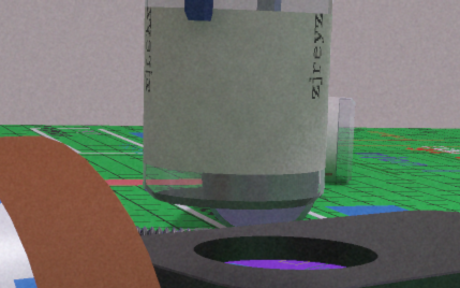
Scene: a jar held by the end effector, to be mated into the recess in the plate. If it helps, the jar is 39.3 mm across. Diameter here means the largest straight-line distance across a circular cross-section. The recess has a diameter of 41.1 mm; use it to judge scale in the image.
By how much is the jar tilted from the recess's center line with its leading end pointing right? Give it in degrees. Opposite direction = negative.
0
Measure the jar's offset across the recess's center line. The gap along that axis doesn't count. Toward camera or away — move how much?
3.0 mm away from the camera.
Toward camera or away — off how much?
3.0 mm toward the camera.
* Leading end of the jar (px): x=233, y=197
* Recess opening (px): x=285, y=251
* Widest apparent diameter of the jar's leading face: 162 px
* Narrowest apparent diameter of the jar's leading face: 22 px
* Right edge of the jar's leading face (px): x=314, y=200
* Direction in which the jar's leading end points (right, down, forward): [-0.04, 0.97, 0.23]
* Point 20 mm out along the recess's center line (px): x=289, y=161
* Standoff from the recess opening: 12.0 mm
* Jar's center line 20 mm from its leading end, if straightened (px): x=236, y=104
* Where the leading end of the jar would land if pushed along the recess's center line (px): x=231, y=252
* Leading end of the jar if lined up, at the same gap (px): x=287, y=197
